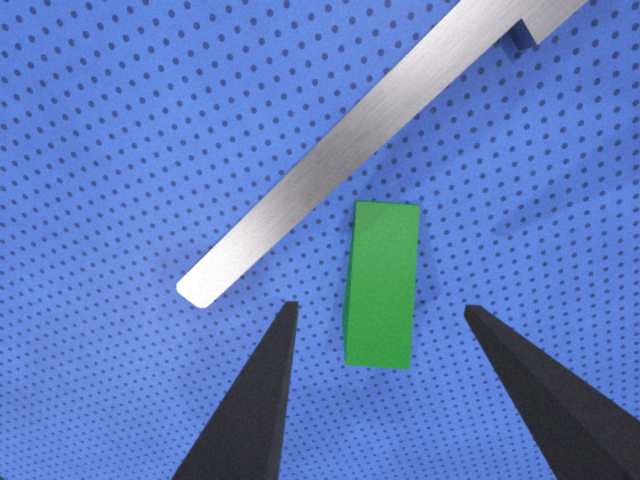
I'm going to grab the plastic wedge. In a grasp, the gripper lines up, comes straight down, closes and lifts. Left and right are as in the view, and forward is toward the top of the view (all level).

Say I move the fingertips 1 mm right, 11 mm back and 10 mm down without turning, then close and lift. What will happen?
The fingers miss it, and close on air.

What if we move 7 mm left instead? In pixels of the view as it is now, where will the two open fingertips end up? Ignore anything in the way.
[284, 306] and [450, 309]

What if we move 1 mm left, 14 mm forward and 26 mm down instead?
[300, 254] and [446, 257]

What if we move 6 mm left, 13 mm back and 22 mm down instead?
[291, 302] and [431, 305]
